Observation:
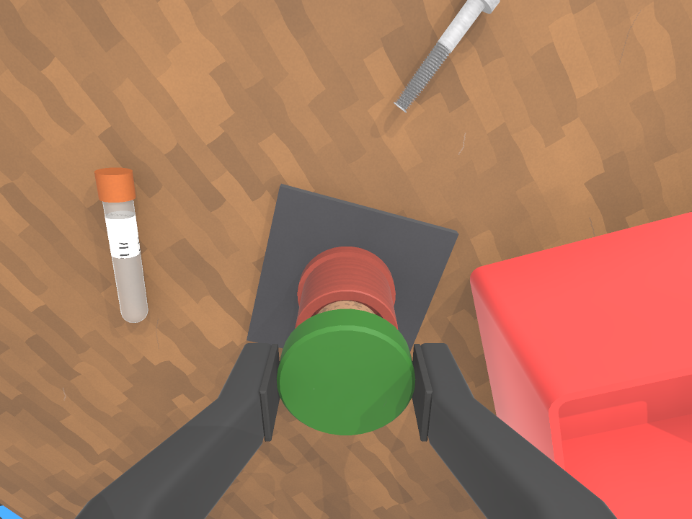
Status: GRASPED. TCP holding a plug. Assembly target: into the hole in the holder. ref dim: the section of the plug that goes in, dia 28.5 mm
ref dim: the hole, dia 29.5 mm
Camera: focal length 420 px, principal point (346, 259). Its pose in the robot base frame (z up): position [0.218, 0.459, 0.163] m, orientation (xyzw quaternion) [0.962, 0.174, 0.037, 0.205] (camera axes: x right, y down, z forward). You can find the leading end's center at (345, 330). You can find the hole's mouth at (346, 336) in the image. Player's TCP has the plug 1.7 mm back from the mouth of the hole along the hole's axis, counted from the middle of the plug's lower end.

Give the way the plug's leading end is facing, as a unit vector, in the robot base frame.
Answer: [0.00, 0.00, -1.00]
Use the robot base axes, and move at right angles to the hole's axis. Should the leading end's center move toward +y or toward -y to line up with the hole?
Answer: -y
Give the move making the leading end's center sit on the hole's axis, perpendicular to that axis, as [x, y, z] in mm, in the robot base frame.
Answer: [1.4, -3.1, 0.0]
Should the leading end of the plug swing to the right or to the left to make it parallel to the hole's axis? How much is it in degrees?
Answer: 0 degrees
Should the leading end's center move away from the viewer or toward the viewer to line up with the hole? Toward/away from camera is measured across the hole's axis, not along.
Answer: away
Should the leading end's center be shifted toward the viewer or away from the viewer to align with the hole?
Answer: away
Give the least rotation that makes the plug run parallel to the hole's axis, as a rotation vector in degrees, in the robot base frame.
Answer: [0, 0, 0]
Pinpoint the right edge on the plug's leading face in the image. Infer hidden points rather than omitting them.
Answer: (380, 330)
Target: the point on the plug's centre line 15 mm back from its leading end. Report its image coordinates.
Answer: (345, 357)
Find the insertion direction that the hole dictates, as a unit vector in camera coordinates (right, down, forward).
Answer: [0.00, -0.41, 0.91]
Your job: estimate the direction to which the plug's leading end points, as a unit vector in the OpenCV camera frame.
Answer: [0.00, -0.41, 0.91]
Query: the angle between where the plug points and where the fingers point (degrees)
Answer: 0 degrees
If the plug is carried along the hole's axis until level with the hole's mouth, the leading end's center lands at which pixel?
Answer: (345, 327)
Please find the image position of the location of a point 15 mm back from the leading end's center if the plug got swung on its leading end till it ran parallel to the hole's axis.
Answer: (345, 357)
